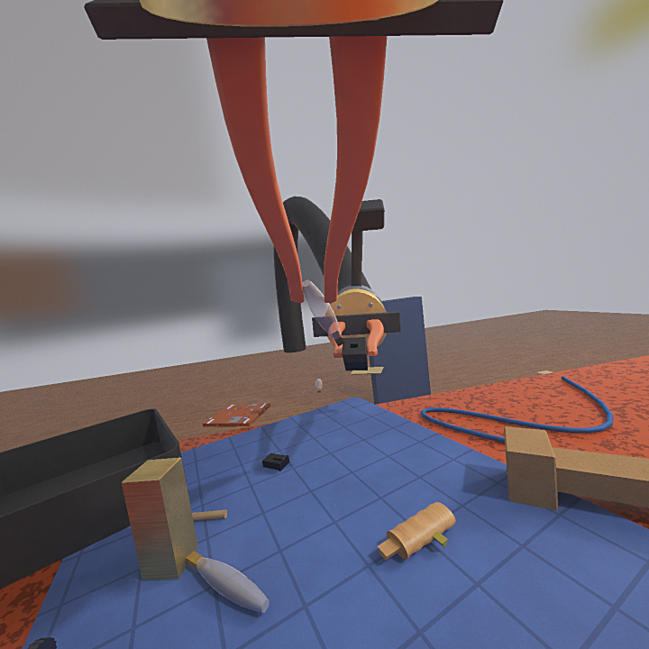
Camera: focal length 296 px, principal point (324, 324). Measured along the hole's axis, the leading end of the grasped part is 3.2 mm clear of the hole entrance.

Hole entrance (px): (354, 345)
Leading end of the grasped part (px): (340, 343)
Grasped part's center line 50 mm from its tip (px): (314, 298)
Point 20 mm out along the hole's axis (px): (351, 329)
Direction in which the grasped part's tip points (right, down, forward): [0.34, 0.56, 0.76]
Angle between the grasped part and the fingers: 19°
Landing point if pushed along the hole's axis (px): (341, 345)
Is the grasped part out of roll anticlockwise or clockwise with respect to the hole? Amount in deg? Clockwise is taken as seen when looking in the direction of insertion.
Unclear from this view: somewhere between 9° anticlockwise and 45° anticlockwise. A closer look or another angle would help.
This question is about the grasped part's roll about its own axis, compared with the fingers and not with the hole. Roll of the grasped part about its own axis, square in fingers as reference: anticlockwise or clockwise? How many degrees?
Unclear from this view: probably between 2° anticlockwise and 39° anticlockwise. A closer look or another angle would help.
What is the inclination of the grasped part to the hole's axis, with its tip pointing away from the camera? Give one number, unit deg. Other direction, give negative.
-2
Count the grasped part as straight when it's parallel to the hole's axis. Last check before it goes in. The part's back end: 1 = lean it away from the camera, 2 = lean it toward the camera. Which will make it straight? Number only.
2
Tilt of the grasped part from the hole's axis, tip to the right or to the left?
Right
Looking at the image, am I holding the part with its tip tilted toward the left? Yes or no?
No
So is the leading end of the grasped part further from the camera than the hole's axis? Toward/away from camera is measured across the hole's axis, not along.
Yes
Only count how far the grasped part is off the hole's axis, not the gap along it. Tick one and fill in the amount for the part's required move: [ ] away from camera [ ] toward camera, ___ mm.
Toward camera, 2 mm
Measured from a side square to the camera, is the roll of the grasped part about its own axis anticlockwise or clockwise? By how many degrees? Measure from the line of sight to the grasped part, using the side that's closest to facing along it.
Unclear from this view: somewhere between 19° clockwise and 18° anticlockwise. A closer look or another angle would help.
